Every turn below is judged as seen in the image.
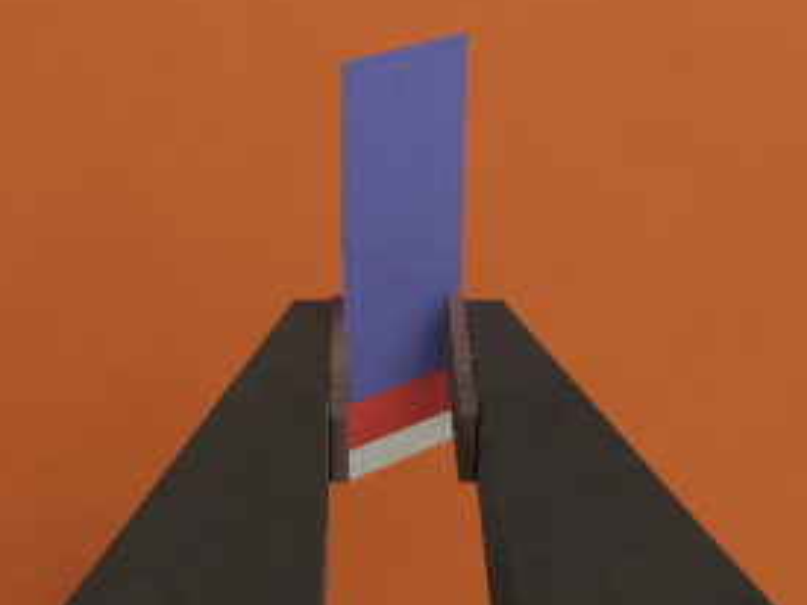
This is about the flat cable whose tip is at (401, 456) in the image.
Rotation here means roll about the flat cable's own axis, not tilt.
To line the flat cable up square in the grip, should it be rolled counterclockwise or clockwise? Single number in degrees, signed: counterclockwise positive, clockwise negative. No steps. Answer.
-32.0
